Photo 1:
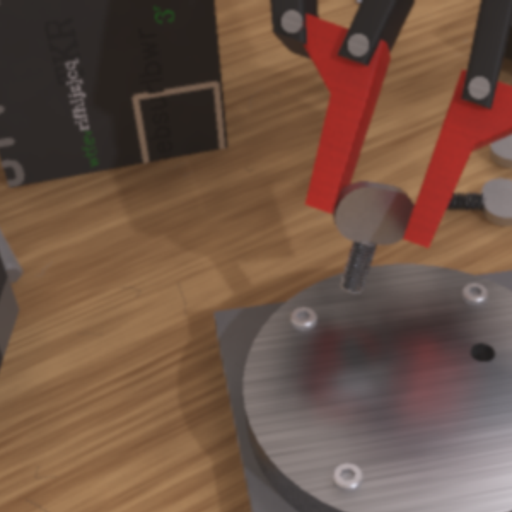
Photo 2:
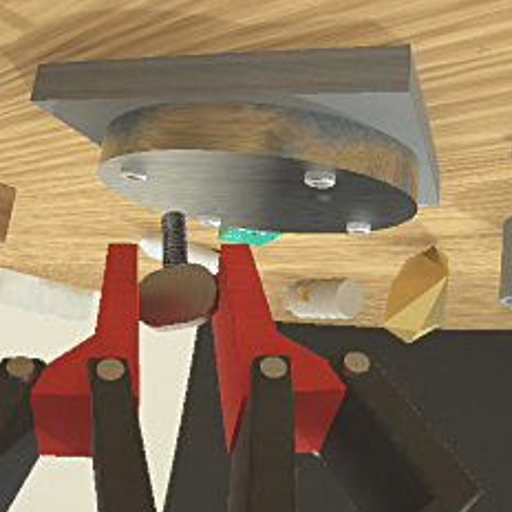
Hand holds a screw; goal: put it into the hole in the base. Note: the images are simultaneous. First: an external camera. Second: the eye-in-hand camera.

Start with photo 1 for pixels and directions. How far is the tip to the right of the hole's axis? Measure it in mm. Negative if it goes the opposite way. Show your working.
Tip at (351, 287), hole at (482, 352)
Gap along the axis ≈ 10.5 mm
Pushed straight in, it lands at (350, 318)
Its miss has a component of 135.7 px to the left
Scale that way ≈ 3.99 px/mm
Offset = 135.7 / 3.99 = 34.0 mm
=> -34.0

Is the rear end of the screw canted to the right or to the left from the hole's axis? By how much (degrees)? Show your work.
Tip at (351, 287)
20 mm back along its center line: (374, 213)
If it were straight, that would be at (353, 223)
The difference has a component of 17.7 px to the right
At about 4.33 px/mm, that's 17.7 / 4.33 = 4.1 mm
Its rear end leans asin(4.1 / 20) = 12° that way, so its tip points to the left
=> right, 12°

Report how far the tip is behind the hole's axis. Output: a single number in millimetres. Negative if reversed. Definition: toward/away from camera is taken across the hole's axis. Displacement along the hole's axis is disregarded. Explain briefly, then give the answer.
Photo 1: tip at (351, 287), hole at (482, 352)
Photo 2: tip at (173, 216), hole at (321, 197)
Let g be the gap along the axis, d the offset away from photo 1's camera, and s the offset to the right in photo 1
s ≈ -34.0 mm
In photo 1 it looks 9.4 mm out along the axis: 0.69 g + 0.72 d + 0.08 s = 9.4
In photo 2 it looks 7.8 mm out along the axis: 0.97 g - 0.24 d + 0.03 s = 7.8
Solving: g = 10.7 mm, d = 6.6 mm
=> 6.6

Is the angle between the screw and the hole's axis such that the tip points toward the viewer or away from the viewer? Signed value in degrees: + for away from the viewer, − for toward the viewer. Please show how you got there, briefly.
If it were straight, the screw would be seen about 47° from end-on
It's seen about 64° from end-on
Its rear end leans 64 - 47 = 17° away from the viewer, so its tip points toward the viewer
=> -17
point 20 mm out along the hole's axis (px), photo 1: (494, 293)
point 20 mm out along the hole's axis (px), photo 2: (312, 279)
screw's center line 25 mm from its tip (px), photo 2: (177, 318)
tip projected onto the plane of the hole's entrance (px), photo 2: (181, 173)
